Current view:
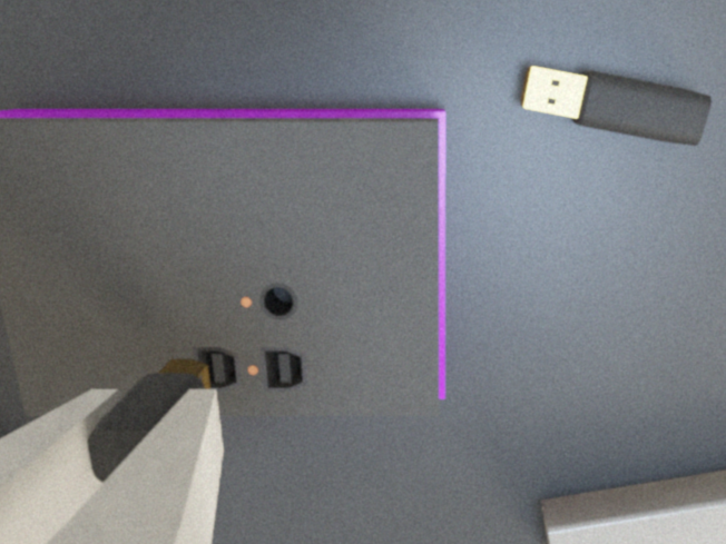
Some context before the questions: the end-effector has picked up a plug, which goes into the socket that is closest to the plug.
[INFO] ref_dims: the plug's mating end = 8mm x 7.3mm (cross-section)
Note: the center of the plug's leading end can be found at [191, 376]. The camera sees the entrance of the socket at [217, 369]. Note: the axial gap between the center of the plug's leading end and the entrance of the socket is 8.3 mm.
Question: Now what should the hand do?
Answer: Move the plug 3.2 mm to the right and 1.4 mm toward the bottom of the picture. Then guide it straight in.
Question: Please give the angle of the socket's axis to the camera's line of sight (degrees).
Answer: 25.0 degrees
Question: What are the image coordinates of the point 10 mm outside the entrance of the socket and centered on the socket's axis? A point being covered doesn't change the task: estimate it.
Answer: [205, 386]
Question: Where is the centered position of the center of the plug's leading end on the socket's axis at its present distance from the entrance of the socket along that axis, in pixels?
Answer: [207, 383]
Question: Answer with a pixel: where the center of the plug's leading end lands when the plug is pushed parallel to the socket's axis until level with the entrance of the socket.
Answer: [202, 363]
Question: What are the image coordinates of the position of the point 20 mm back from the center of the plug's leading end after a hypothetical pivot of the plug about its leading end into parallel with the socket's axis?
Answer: [160, 415]
